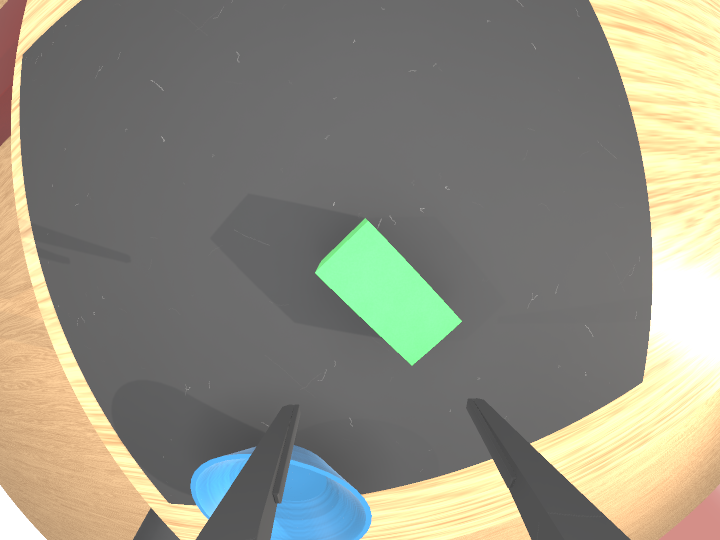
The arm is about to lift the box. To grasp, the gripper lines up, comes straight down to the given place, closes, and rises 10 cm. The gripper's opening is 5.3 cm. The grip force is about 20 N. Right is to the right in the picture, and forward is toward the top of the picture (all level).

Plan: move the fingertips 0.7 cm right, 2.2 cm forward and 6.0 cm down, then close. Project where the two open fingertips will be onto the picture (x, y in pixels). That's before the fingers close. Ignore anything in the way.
(331, 290) and (444, 289)

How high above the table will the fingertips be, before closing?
1.6 cm

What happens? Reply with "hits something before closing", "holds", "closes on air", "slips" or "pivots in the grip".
holds

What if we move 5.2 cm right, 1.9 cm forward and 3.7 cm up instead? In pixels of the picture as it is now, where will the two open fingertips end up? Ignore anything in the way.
(528, 425) and (671, 382)

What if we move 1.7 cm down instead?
(306, 380) and (451, 376)
